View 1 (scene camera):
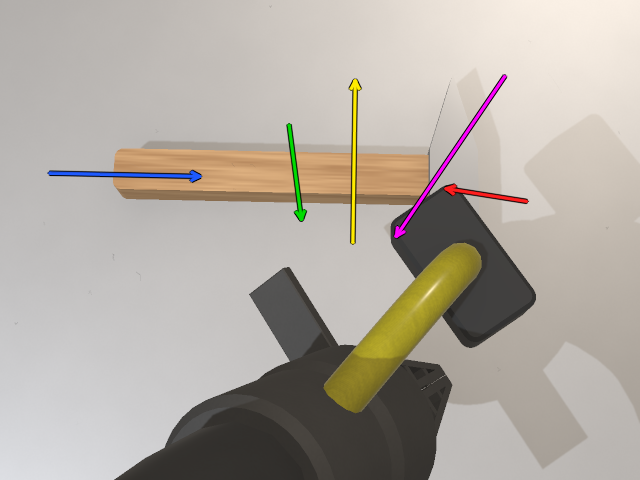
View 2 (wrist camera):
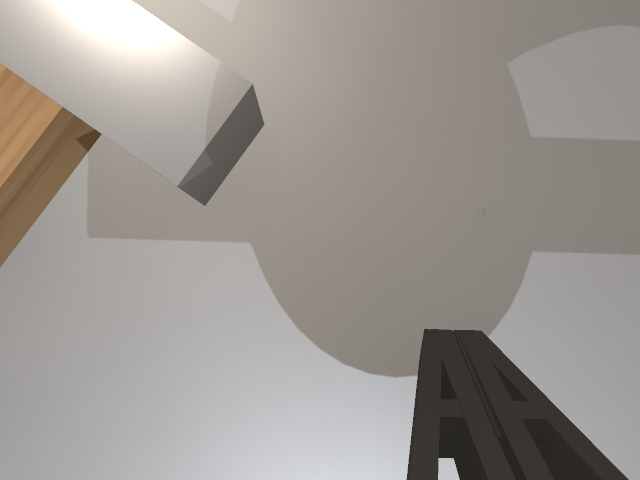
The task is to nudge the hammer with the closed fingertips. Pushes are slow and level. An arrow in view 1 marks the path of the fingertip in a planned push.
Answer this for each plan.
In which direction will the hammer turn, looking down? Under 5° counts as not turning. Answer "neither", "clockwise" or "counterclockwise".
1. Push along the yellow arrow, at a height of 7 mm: clockwise
